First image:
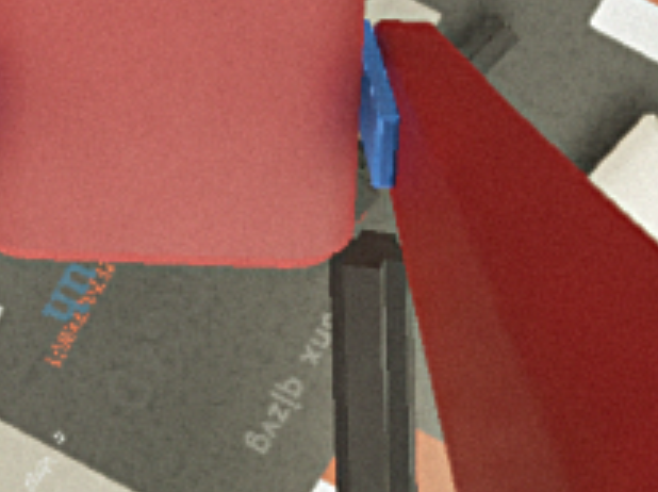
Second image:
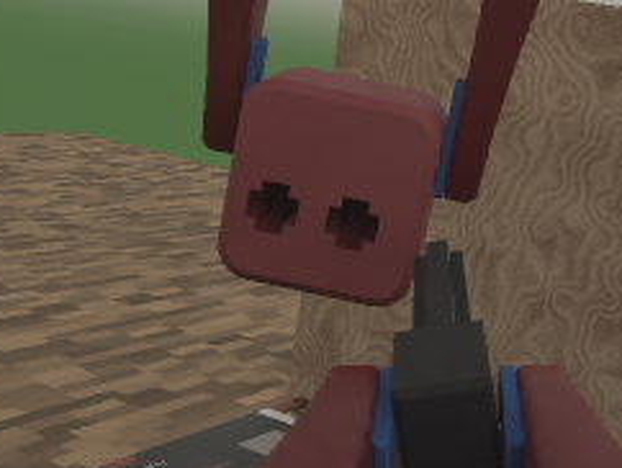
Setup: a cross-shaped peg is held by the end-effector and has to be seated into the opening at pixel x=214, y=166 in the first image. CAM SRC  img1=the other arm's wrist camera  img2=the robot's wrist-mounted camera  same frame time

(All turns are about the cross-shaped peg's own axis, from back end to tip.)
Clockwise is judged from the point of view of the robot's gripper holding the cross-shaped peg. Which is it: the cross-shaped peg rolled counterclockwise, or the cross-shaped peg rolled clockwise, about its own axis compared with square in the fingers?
counterclockwise

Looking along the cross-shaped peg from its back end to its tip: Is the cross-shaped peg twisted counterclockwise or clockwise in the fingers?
counterclockwise

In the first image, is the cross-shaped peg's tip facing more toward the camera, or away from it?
toward
